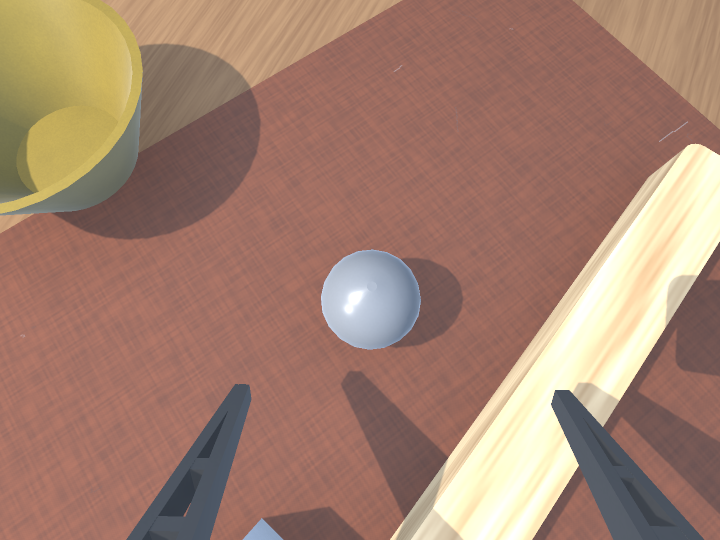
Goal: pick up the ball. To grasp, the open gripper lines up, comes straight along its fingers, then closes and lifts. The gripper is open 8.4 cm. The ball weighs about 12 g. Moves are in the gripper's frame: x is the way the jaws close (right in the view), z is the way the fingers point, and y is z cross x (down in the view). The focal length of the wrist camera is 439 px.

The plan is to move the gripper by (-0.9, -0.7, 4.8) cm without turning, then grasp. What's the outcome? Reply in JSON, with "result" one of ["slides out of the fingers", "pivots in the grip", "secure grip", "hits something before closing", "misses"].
{"result": "secure grip"}

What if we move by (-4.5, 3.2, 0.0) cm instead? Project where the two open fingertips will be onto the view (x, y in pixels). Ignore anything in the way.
(118, 466) and (386, 471)

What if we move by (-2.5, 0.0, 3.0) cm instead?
(196, 327) and (444, 331)

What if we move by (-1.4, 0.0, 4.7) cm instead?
(242, 302) and (467, 305)
